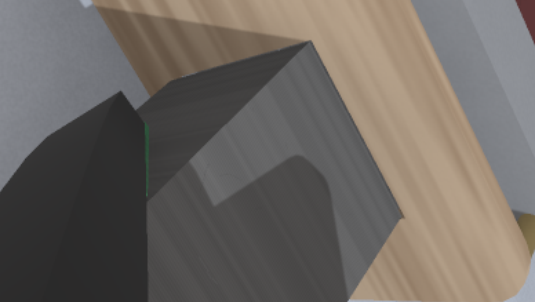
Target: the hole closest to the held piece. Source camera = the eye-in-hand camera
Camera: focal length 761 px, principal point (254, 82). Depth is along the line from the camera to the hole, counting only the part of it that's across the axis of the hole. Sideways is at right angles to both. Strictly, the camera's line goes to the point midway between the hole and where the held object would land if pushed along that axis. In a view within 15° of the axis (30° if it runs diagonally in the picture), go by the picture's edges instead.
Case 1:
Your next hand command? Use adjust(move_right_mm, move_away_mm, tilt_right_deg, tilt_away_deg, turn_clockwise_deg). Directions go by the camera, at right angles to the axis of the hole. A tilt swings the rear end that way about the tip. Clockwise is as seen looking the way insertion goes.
adjust(0.2, 0.1, 0, 0, 0)
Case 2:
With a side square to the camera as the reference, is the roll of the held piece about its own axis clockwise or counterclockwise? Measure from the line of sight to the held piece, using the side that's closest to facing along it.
Clockwise
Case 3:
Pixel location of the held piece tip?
(280, 144)
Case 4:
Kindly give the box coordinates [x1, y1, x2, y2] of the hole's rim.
[169, 39, 405, 227]
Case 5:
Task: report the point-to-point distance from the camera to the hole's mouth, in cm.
15.3 cm
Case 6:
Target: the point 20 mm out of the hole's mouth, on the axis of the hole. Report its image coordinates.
(225, 207)
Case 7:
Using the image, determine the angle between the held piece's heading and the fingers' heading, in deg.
43
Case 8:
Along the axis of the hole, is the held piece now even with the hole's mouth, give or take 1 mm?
Yes
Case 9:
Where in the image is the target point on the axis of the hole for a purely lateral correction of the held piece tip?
(280, 145)
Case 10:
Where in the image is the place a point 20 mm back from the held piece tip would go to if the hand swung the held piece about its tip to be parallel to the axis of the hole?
(224, 207)
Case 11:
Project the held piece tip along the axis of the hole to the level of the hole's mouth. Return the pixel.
(280, 144)
